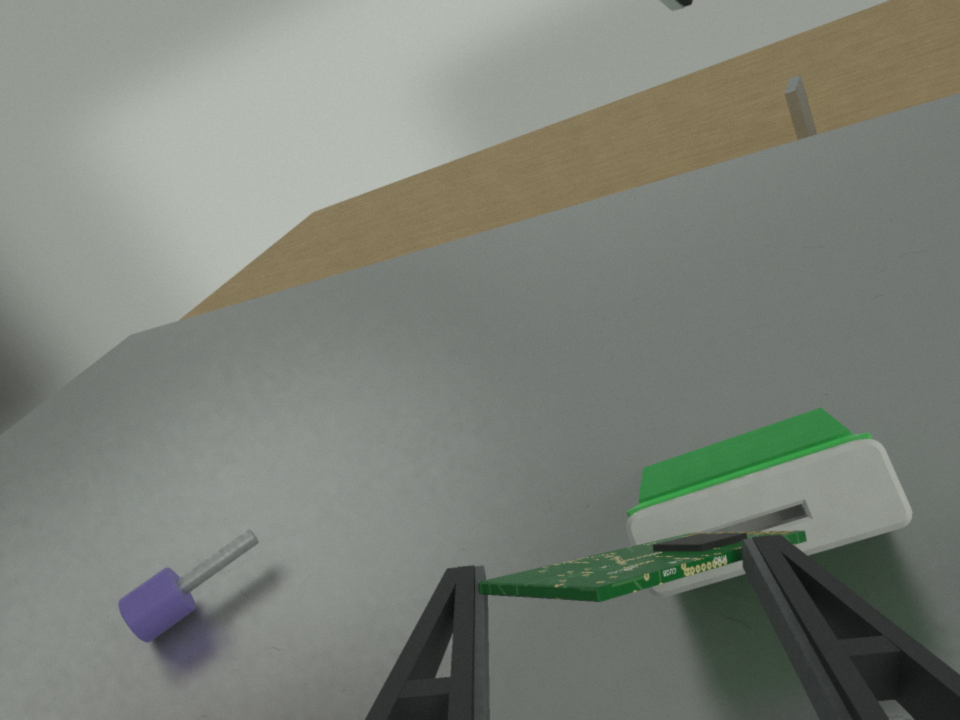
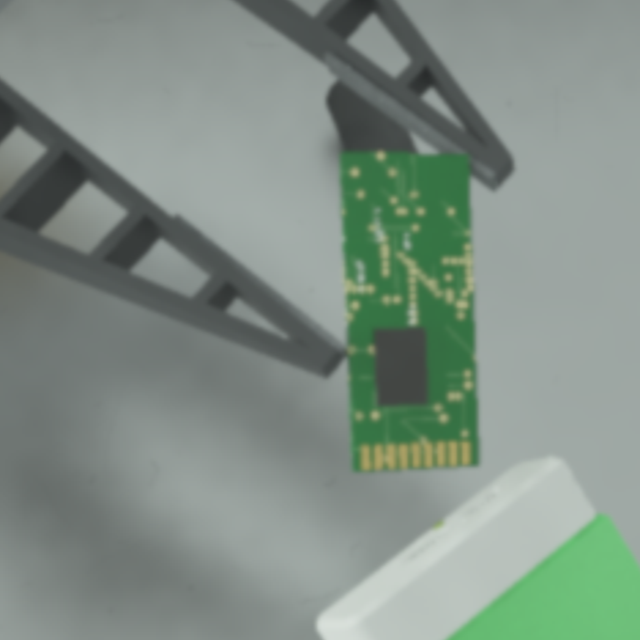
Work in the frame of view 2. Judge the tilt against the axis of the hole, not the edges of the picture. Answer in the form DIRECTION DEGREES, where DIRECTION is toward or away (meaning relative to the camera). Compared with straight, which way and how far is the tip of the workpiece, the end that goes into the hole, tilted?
toward 7
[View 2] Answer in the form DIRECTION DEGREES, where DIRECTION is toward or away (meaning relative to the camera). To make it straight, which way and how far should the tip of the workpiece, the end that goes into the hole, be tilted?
away 7
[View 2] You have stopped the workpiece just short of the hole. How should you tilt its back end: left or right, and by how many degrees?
Left, 30°
